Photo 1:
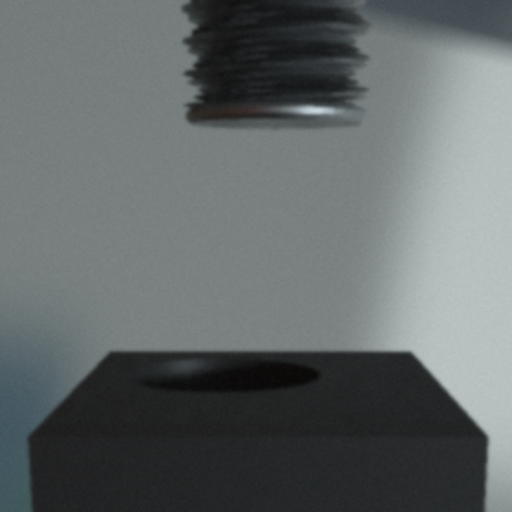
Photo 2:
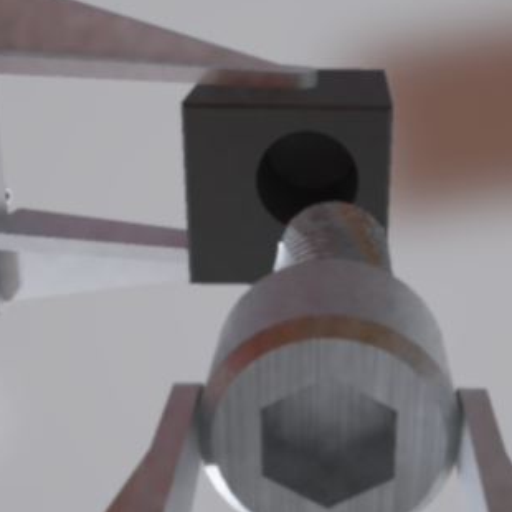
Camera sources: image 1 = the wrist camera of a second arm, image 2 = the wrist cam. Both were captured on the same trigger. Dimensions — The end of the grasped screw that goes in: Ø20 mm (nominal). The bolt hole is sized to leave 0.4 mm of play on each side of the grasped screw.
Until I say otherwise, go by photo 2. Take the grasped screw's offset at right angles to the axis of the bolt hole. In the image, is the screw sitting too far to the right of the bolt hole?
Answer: Yes
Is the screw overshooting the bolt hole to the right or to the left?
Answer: right
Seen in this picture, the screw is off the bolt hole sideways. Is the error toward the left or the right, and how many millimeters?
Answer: Toward the right, 6.0 mm
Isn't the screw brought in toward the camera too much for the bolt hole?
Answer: No
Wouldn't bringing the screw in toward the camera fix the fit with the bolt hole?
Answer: Yes
